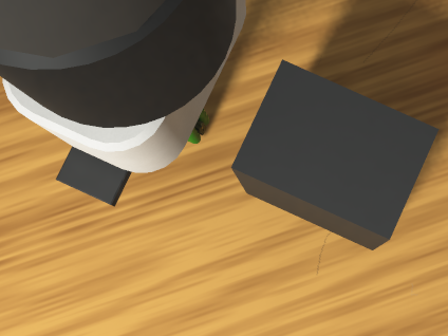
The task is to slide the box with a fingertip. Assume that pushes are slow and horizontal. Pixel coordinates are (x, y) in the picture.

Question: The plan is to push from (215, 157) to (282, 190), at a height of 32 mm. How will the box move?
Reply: It slides, and turns counterclockwise by about 15° (seen from above).
